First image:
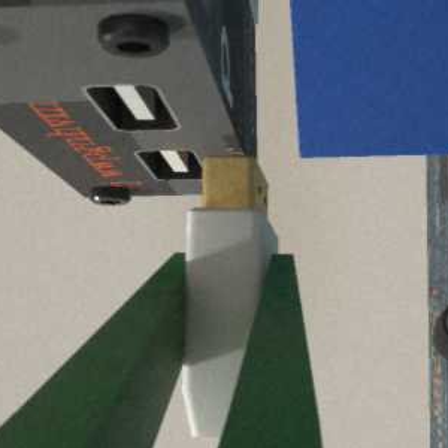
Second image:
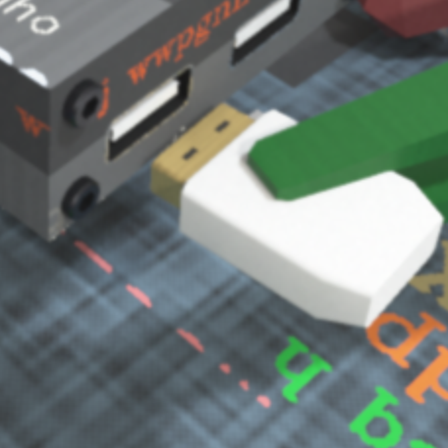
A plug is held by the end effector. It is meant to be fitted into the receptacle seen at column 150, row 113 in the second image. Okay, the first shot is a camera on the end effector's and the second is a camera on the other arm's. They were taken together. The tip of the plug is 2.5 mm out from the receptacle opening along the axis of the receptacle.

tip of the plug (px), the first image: (237, 170)
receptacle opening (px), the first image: (174, 166)
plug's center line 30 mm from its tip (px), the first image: (231, 385)
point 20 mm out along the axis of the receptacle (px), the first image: (176, 302)
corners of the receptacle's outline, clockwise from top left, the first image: (135, 151), (191, 149), (208, 178), (158, 180)
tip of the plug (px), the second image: (187, 146)
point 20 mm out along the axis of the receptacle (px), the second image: (264, 183)
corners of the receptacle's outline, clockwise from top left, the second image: (109, 126), (192, 63), (187, 102), (106, 165)
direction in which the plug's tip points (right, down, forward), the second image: [-0.71, -0.43, 0.56]
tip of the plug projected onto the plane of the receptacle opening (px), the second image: (174, 138)
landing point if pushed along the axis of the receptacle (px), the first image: (237, 152)
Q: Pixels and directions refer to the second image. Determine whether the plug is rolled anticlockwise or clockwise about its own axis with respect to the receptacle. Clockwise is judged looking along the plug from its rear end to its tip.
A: anticlockwise
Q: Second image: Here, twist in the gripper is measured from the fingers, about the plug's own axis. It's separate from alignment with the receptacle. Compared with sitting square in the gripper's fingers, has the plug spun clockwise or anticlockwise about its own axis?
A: anticlockwise
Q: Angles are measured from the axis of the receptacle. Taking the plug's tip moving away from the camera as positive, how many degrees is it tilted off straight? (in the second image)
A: 1.9°
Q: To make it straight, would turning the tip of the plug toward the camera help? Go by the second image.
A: Yes
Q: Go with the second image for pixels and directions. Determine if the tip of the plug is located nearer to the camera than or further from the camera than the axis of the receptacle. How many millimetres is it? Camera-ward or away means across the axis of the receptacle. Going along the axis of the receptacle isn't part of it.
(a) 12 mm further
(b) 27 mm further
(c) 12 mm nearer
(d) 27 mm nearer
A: a
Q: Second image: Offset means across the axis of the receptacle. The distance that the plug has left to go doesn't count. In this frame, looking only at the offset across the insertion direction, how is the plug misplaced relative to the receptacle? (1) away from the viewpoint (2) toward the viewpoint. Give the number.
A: 1
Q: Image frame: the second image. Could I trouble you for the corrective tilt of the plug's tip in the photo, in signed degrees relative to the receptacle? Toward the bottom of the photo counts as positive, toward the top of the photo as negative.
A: -1.6°
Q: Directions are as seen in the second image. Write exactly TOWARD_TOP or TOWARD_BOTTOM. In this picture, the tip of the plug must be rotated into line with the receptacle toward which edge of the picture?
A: TOWARD_TOP
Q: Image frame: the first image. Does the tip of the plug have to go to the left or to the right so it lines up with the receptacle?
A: left
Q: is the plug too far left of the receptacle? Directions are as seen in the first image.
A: no
